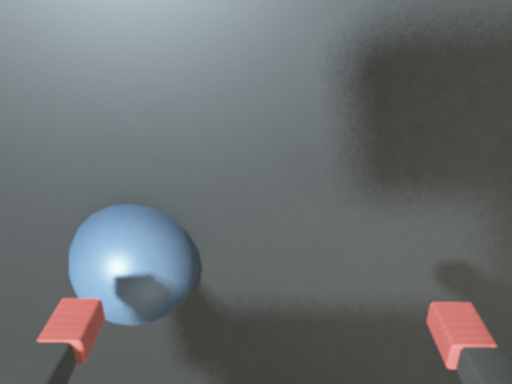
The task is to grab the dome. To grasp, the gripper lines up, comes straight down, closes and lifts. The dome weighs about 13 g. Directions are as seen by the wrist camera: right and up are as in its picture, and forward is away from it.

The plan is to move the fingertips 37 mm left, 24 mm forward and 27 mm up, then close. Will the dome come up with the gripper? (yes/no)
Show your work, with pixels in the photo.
Open fingertips: [11, 200] and [277, 201]
Their height above the table: 8 mm
Way in: clear.
Between the pads: nothing. They close 5 mm to the side of it.
Answer: no

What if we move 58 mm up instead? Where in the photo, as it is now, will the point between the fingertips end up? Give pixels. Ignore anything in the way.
[264, 81]

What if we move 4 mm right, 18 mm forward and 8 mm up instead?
[276, 266]
